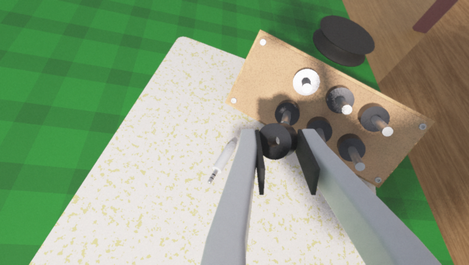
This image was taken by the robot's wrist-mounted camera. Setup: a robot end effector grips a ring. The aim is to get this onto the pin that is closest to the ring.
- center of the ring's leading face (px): (281, 139)
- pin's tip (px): (284, 125)
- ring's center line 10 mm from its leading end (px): (276, 141)
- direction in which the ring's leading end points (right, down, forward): [0.49, -0.05, 0.87]

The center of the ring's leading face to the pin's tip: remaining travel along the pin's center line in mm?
Can't tell exactly from this far: about 27 to 50 mm. A closer look would help.
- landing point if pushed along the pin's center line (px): (285, 124)
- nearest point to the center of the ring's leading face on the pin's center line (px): (281, 140)

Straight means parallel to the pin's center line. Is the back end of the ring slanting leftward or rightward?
It slants leftward.

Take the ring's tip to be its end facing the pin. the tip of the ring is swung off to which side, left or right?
right

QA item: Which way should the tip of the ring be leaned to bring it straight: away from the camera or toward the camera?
The tip should be leaned 10° toward the camera.
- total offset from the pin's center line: 1 mm
